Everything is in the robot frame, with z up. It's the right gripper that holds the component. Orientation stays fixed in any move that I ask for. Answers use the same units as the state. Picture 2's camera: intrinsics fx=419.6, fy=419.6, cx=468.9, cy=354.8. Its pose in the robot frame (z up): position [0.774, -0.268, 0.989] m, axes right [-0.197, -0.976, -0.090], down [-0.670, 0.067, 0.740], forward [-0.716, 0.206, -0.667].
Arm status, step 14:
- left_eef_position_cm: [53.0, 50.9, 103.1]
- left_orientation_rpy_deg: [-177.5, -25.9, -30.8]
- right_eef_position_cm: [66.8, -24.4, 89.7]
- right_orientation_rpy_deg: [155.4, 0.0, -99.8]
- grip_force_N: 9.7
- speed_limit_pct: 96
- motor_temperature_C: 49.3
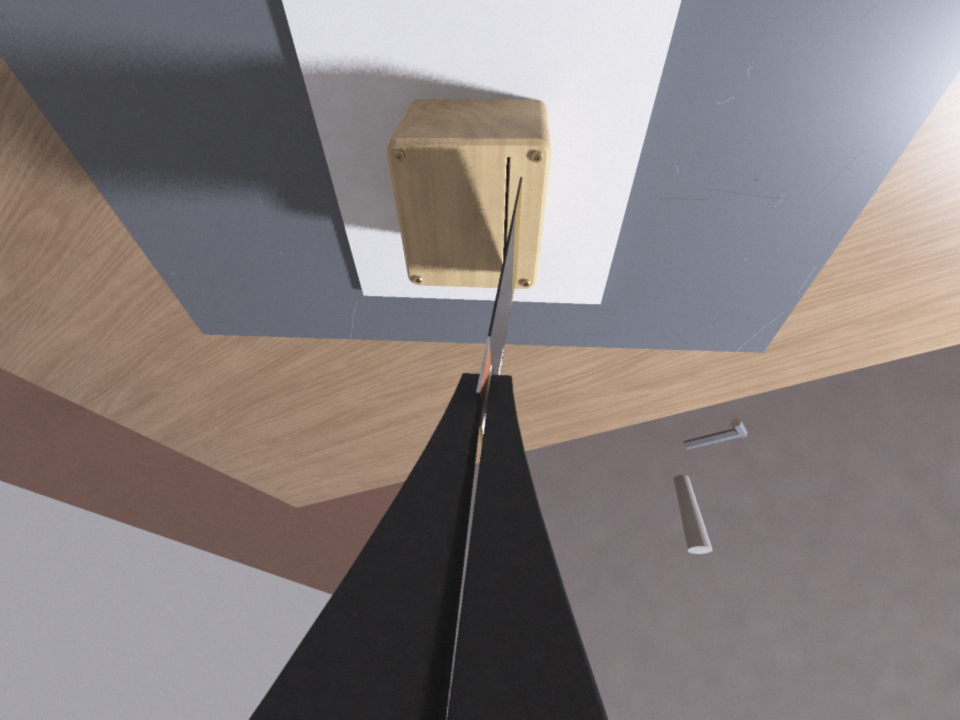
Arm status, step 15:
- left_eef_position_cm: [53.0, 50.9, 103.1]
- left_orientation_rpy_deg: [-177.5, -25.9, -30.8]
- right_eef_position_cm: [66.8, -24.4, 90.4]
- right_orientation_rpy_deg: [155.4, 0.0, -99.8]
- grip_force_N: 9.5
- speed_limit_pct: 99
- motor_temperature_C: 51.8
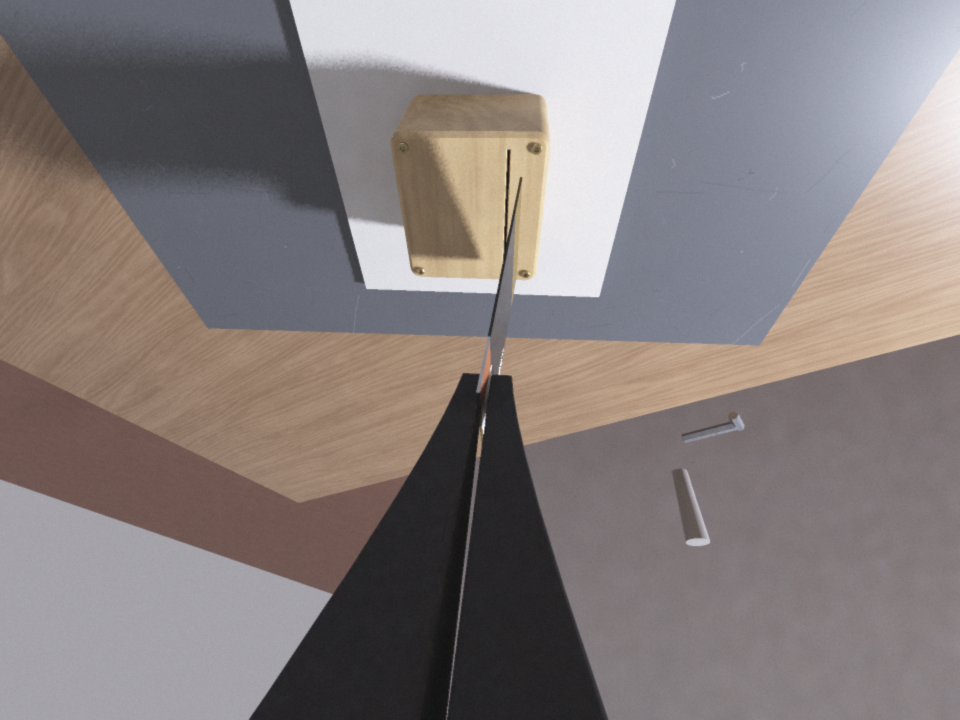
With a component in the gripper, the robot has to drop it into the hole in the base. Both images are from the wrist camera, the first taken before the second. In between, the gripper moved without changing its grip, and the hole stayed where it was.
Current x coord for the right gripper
66.8
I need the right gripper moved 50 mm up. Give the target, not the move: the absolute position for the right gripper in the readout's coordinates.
[66.8, -24.4, 95.4]
